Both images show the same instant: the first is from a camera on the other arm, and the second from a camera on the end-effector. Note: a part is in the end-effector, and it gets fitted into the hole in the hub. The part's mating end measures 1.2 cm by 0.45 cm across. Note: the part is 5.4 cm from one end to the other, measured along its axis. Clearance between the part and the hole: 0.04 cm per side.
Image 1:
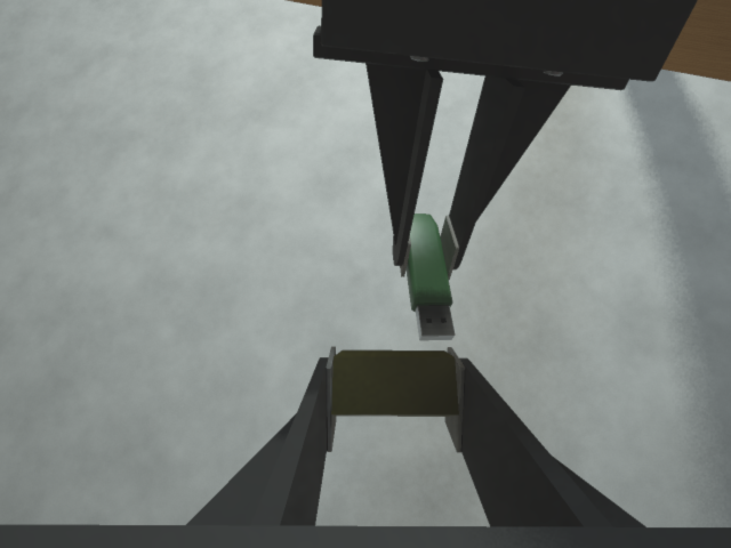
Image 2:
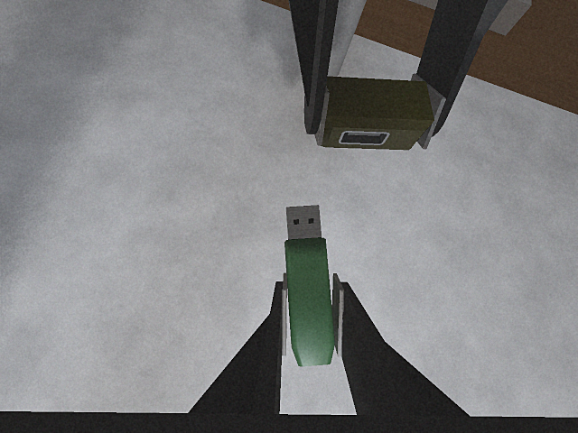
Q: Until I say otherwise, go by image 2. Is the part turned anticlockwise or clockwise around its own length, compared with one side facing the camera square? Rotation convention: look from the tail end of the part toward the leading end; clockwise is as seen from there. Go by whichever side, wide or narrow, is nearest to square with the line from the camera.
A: Clockwise
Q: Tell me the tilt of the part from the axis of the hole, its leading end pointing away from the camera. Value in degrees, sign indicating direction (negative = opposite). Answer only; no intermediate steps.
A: -11
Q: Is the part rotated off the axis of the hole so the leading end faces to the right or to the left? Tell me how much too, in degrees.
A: 1° left
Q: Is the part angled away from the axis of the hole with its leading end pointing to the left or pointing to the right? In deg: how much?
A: 1° left
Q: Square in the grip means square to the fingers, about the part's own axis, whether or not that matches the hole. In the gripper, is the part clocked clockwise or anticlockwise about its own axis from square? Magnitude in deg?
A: 1° clockwise
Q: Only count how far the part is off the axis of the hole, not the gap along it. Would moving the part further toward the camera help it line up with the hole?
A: Yes
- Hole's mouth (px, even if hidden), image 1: (403,353)
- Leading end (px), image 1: (437,338)
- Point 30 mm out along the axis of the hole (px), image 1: (400,253)
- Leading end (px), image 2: (302,207)
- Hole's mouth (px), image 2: (363,138)
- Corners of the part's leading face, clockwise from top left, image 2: (285,206), (319,204), (317,207), (285,209)
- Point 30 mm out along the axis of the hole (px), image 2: (375,235)
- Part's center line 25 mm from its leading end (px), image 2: (307,276)
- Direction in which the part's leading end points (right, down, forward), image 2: [-0.07, -0.98, 0.16]
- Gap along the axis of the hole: 10.5 mm
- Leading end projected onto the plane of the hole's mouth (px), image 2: (301,181)
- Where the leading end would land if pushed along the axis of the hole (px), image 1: (439,368)
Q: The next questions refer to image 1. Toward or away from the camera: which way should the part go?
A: Toward the camera
